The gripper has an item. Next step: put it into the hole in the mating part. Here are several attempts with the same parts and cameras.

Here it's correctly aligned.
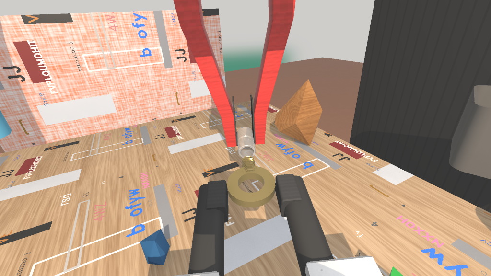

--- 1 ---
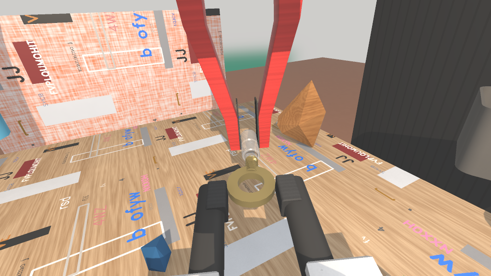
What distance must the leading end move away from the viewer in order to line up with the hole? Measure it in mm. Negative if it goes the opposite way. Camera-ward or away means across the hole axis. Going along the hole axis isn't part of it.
-0.2
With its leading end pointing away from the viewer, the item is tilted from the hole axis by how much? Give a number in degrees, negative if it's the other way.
0
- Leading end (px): [251, 159]
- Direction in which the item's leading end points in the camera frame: [0.04, -0.59, 0.81]

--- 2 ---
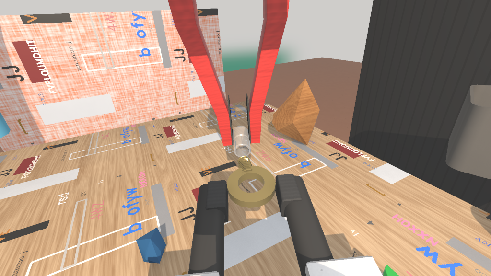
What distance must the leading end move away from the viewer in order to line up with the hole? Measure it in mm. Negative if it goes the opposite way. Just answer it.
0.0
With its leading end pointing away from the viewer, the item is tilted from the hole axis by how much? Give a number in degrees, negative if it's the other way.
-1
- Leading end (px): [243, 160]
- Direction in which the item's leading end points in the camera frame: [-0.21, -0.57, 0.80]

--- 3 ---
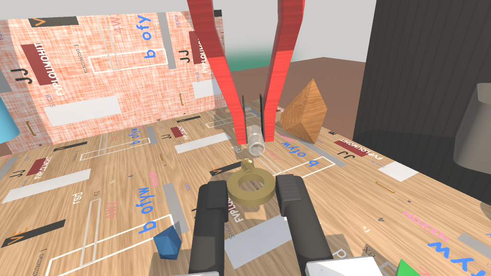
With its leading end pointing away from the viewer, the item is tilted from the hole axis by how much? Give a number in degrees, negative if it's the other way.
5
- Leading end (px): [247, 163]
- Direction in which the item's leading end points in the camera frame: [-0.11, -0.49, 0.87]

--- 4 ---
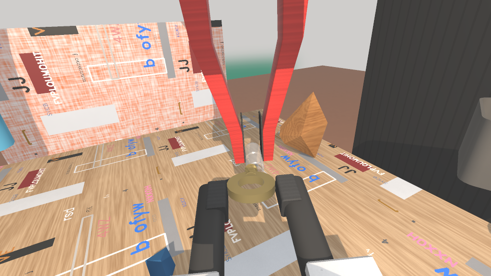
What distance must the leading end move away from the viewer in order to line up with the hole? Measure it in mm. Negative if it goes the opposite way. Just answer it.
1.8
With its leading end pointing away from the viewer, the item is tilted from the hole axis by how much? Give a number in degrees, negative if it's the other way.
15
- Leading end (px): [251, 169]
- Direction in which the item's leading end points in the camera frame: [0.02, -0.31, 0.95]
